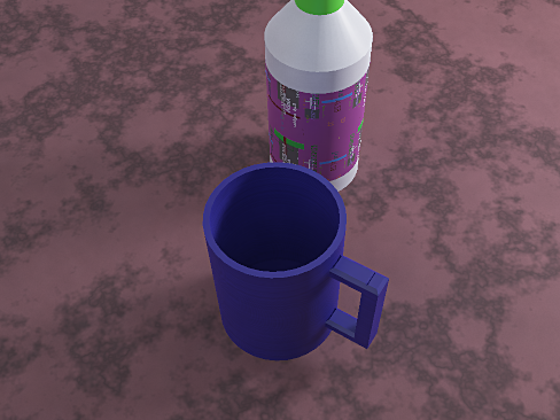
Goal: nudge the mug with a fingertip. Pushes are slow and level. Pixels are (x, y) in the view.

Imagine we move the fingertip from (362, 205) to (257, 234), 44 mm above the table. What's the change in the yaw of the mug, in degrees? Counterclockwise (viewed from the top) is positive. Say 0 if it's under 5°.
30
